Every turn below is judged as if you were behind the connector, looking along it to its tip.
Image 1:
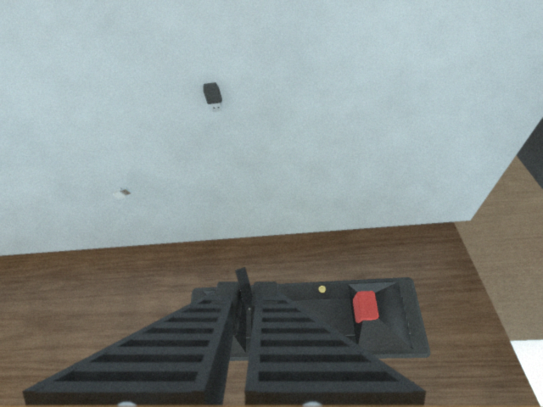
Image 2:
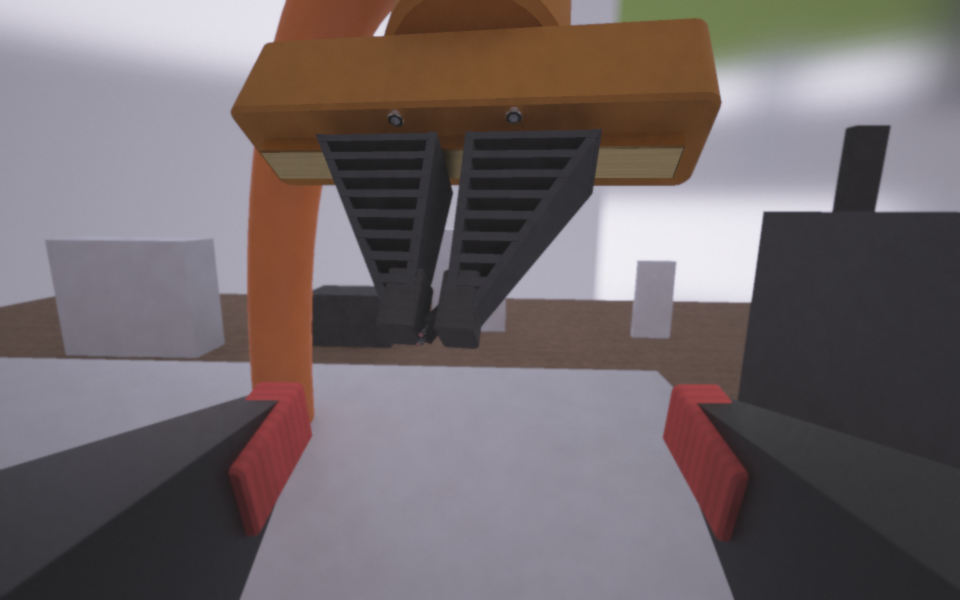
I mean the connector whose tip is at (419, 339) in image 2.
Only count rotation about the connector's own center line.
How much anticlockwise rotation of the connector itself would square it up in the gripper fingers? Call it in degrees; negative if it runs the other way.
-18.4
